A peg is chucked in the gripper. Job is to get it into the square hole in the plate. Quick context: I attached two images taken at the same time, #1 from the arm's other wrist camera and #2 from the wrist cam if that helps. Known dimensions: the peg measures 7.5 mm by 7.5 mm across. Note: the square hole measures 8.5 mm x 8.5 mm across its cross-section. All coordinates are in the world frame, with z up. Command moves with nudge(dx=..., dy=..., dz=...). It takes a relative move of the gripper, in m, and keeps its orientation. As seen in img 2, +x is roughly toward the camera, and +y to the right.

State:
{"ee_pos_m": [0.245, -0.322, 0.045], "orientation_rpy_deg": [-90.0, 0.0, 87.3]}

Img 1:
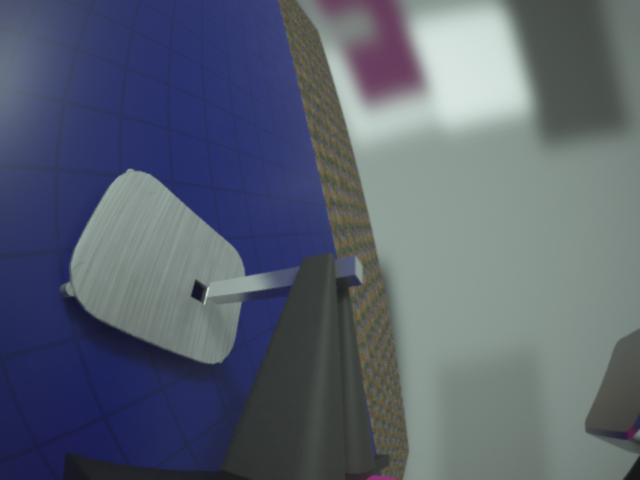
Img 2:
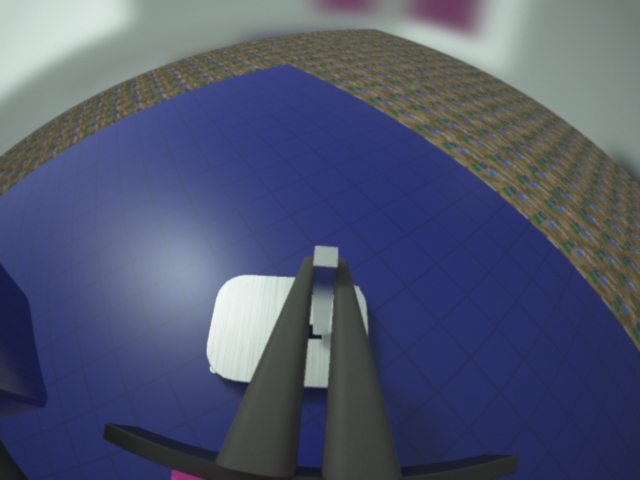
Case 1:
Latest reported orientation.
[-90.0, 0.0, 87.3]

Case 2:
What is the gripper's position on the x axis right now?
0.245 m
